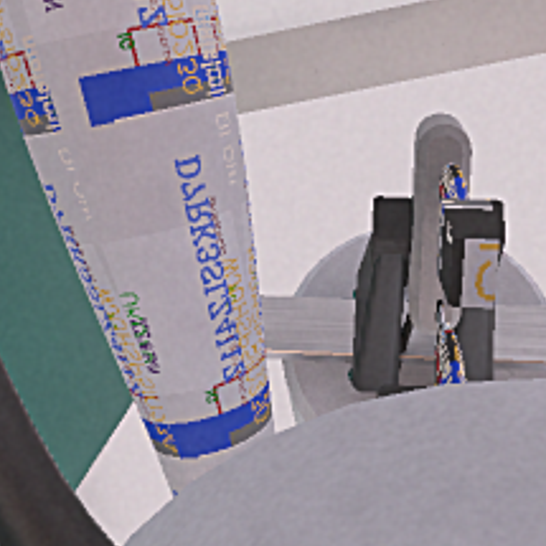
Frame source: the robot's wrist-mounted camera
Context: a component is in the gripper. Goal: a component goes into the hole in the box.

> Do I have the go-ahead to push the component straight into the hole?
Yes. It's lined up and straight, so slide it straight in.
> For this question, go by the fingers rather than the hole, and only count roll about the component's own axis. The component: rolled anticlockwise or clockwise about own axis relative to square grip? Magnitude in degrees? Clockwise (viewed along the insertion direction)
Unclear from this view: somewhere between 15° clockwise and 13° anticlockwise. A closer look or another angle would help.
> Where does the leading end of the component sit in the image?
(440, 316)
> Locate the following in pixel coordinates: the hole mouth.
(439, 311)
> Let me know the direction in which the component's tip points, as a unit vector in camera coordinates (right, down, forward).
[0.06, -0.30, 0.95]
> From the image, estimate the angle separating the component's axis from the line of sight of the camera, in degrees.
22°
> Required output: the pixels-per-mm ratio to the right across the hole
4.8
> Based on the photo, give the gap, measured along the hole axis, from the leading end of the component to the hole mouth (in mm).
2.9 mm
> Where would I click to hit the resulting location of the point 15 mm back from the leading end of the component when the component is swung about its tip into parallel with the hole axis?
(444, 346)
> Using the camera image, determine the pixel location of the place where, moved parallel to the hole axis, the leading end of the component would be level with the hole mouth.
(439, 310)
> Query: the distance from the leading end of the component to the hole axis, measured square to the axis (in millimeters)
0.1 mm
